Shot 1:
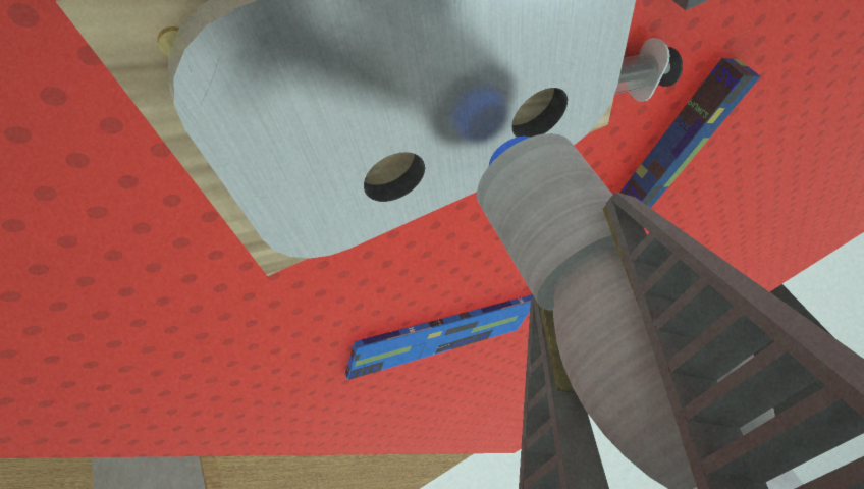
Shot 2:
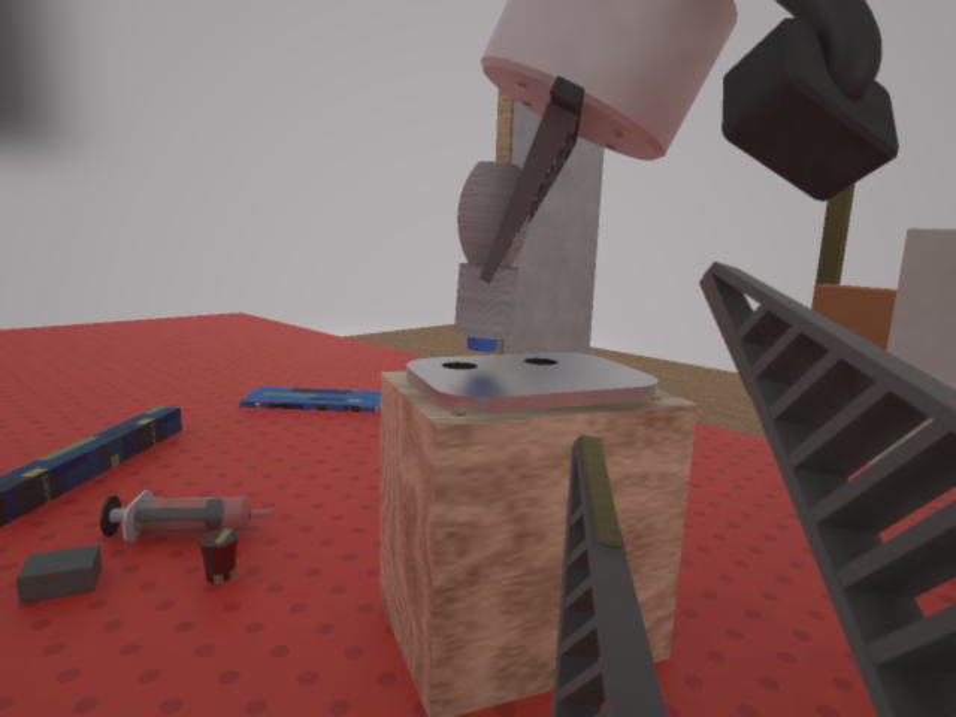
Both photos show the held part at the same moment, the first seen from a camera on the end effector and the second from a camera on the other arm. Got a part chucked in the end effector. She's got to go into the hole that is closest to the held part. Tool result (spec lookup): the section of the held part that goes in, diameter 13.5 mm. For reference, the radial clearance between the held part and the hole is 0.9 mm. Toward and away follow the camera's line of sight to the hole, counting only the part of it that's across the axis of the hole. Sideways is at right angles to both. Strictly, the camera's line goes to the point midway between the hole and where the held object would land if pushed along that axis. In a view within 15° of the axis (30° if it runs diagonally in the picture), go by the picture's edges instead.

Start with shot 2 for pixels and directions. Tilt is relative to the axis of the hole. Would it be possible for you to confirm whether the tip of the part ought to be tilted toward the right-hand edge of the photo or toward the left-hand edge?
It ought to be tilted toward the right-hand edge.
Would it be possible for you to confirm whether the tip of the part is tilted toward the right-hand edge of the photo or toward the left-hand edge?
It is tilted toward the left-hand edge.
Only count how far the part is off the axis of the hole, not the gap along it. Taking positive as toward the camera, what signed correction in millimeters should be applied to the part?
+7 mm
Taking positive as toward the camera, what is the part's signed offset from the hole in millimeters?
-7 mm
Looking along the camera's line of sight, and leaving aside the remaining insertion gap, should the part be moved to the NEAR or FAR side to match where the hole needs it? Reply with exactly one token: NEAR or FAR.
NEAR
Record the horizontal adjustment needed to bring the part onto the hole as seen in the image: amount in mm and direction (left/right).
9 mm left
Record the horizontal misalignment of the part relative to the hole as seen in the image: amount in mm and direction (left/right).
9 mm right
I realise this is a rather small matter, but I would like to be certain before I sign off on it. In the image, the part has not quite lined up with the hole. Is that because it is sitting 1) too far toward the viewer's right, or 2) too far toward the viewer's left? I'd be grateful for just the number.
1
